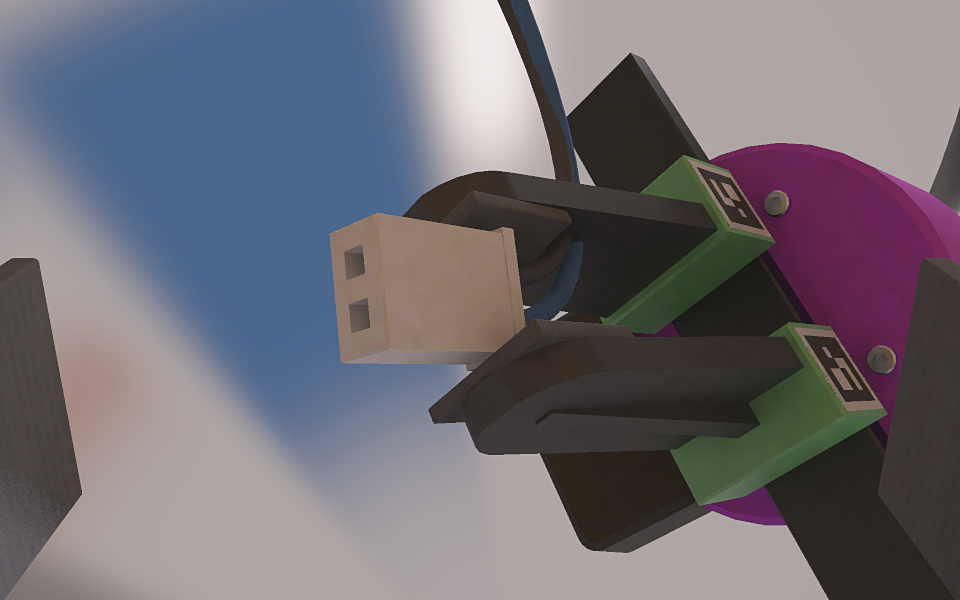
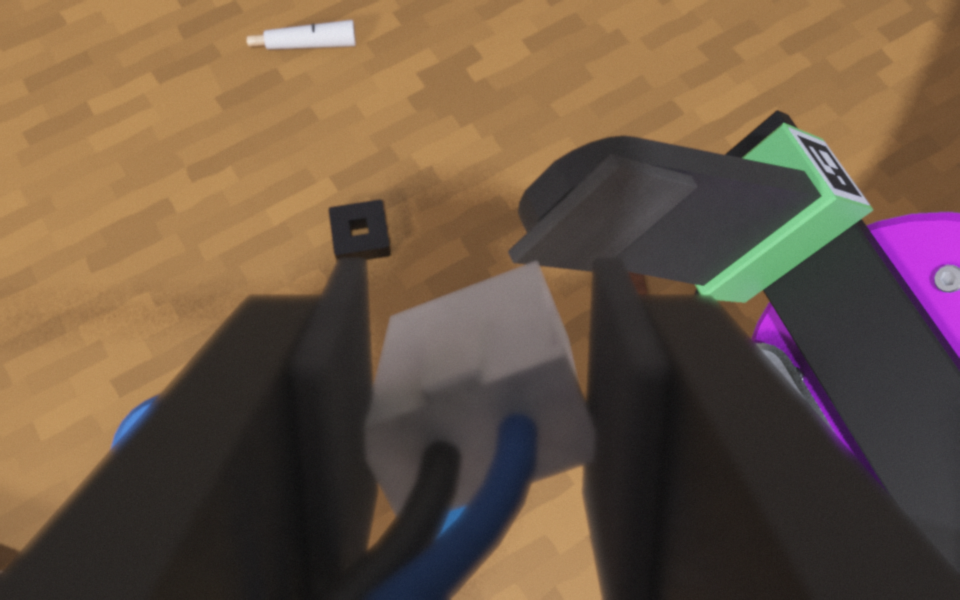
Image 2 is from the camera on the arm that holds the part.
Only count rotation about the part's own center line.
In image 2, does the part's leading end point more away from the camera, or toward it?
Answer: away

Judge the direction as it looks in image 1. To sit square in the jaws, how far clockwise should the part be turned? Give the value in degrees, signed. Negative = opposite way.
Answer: -22.1
